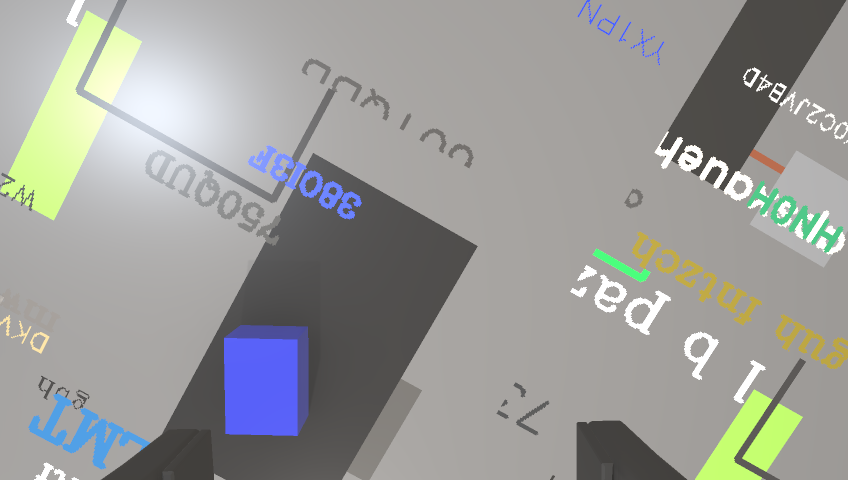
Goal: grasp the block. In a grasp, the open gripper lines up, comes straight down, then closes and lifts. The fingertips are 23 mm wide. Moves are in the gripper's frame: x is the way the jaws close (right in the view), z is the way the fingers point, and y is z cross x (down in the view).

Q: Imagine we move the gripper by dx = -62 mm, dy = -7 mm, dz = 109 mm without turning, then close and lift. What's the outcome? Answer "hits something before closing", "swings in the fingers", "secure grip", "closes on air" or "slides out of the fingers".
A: secure grip

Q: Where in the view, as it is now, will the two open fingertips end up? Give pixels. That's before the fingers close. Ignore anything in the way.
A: [169, 329] and [367, 325]
